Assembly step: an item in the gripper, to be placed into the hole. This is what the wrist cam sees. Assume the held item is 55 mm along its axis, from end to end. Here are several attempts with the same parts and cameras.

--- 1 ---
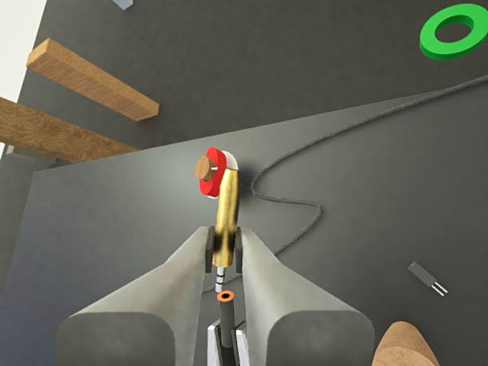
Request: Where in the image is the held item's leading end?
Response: [219, 291]

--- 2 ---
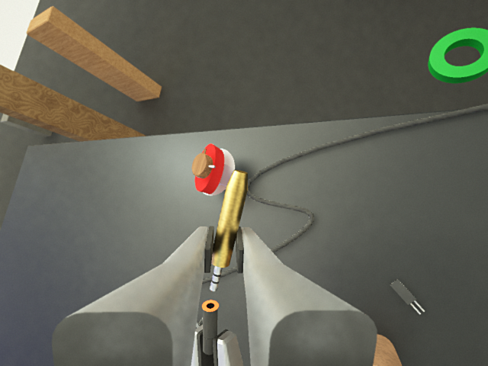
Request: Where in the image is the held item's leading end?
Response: [213, 289]

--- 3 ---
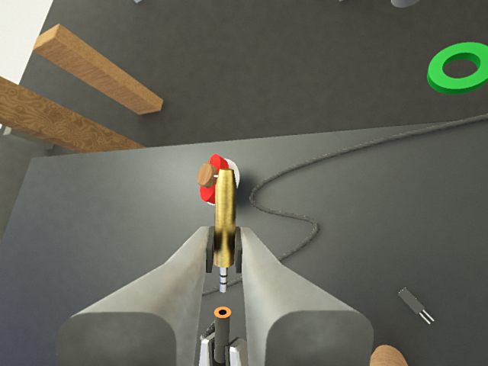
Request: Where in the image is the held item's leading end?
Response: [223, 291]

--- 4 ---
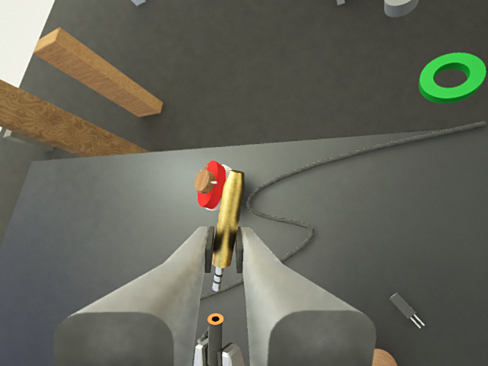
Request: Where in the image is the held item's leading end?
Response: [215, 289]

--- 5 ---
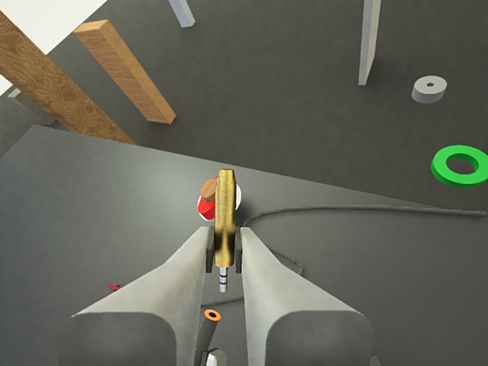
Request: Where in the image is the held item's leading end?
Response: [223, 291]

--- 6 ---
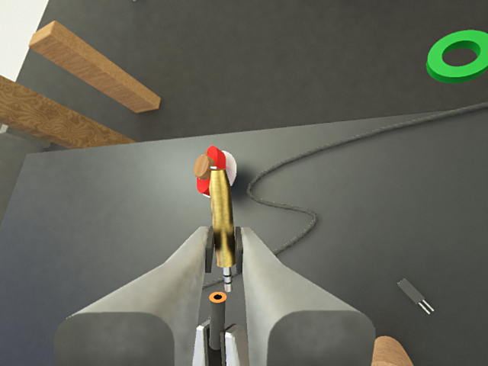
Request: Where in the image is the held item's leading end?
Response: [228, 290]

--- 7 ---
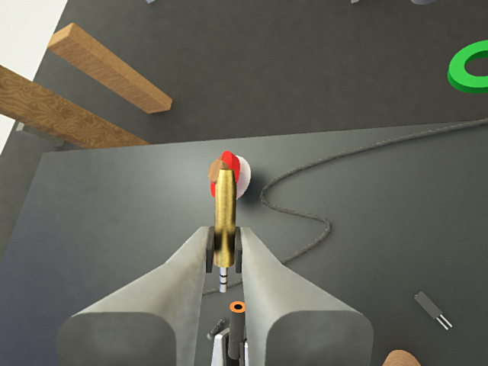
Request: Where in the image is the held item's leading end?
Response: [223, 291]

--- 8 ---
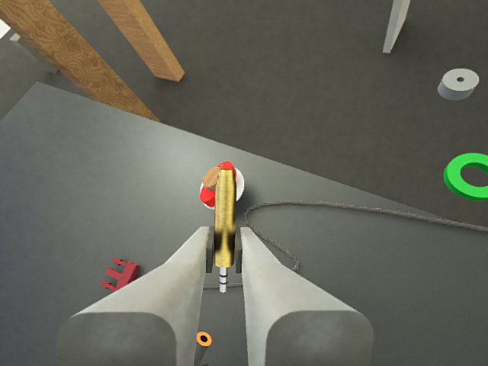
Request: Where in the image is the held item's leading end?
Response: [223, 291]
